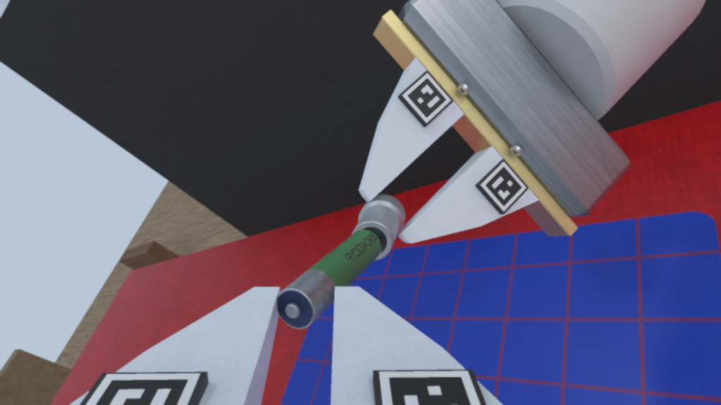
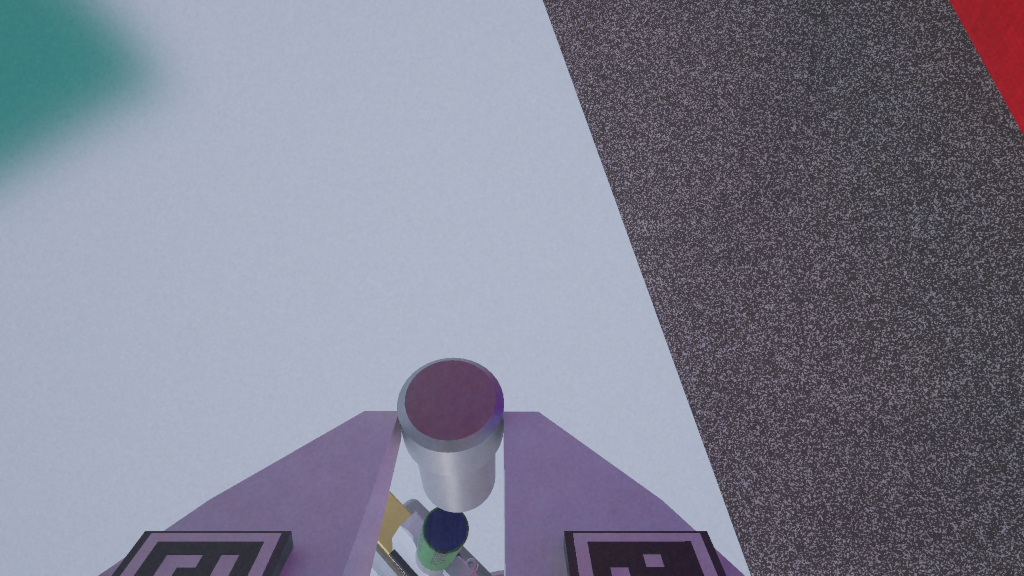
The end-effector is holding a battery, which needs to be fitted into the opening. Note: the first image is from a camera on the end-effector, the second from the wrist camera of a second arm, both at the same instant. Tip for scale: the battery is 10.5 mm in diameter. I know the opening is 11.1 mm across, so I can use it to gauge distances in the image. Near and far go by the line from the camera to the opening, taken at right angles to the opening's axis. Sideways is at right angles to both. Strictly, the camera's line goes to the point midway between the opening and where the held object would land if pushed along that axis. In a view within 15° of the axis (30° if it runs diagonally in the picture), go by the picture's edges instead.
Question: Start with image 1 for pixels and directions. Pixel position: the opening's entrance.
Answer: (371, 241)
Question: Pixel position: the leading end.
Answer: (366, 244)
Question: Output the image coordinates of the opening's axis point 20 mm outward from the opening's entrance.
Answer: (361, 263)
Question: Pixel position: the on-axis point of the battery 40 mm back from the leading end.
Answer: (302, 301)
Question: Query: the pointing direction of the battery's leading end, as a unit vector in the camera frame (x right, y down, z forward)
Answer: [0.39, -0.26, 0.88]
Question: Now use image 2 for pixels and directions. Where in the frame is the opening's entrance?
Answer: (458, 476)
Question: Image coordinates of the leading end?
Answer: (445, 528)
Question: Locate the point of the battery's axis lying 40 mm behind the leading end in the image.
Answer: (434, 553)
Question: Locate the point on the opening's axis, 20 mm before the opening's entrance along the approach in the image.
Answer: (462, 511)
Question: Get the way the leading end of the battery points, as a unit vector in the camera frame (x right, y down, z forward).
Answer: [0.16, -0.49, -0.86]
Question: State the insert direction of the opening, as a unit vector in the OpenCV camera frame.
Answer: [0.02, -0.63, -0.78]
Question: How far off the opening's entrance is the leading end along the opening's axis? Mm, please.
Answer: 18 mm
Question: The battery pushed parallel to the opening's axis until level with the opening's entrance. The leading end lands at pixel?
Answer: (440, 498)
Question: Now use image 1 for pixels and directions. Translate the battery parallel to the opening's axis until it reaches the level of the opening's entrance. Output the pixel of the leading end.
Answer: (374, 226)
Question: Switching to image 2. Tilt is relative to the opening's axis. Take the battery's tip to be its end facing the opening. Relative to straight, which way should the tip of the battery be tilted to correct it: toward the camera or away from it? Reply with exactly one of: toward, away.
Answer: away
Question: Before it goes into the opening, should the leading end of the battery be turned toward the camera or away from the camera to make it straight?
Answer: away
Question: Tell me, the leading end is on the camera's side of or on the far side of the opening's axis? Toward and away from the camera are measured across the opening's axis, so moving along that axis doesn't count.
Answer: camera's side
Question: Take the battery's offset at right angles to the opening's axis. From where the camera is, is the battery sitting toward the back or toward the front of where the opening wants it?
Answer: front
